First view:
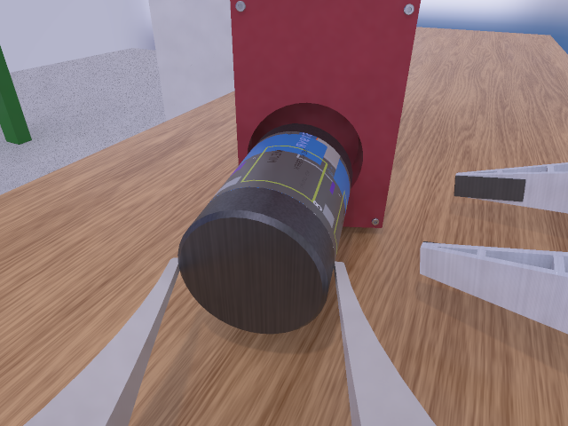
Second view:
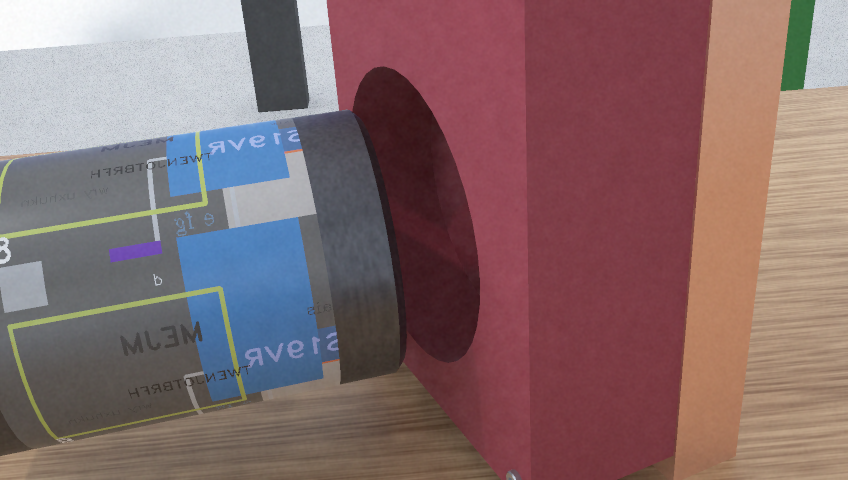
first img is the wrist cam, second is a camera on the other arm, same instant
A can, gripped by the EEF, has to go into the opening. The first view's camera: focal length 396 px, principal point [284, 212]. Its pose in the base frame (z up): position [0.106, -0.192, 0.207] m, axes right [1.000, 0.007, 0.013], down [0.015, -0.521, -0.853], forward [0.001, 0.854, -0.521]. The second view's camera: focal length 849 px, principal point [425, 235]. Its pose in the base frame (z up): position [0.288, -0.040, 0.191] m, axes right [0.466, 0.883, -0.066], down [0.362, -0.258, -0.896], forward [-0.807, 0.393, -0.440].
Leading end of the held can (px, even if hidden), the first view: [300, 172]
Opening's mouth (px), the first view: [304, 160]
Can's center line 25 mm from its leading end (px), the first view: [291, 191]
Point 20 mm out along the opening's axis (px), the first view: [304, 174]
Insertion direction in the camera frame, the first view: [0.05, -0.52, 0.85]
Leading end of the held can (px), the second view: [376, 240]
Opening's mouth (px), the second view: [406, 217]
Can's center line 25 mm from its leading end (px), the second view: [273, 258]
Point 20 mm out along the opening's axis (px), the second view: [329, 237]
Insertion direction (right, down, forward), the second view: [0.90, -0.24, 0.36]
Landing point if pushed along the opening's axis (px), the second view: [404, 232]
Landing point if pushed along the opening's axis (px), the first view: [300, 167]
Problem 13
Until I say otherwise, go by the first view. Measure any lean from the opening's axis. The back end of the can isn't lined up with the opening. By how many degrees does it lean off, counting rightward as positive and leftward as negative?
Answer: -11°
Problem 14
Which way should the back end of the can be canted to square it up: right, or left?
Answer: It should be canted right.
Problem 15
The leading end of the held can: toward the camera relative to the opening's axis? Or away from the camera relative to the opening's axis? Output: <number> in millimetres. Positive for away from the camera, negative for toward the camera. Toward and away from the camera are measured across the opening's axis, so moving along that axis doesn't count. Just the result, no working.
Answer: 5
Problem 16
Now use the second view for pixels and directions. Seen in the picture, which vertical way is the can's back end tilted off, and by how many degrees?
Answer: Up, 5°
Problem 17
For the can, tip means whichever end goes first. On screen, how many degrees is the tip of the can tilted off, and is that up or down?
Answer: 5°, down
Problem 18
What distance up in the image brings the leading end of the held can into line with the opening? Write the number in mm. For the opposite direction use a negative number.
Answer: 4
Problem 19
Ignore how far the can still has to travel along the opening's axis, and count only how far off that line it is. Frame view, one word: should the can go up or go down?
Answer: up
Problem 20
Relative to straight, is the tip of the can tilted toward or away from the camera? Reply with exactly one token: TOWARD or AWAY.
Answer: TOWARD
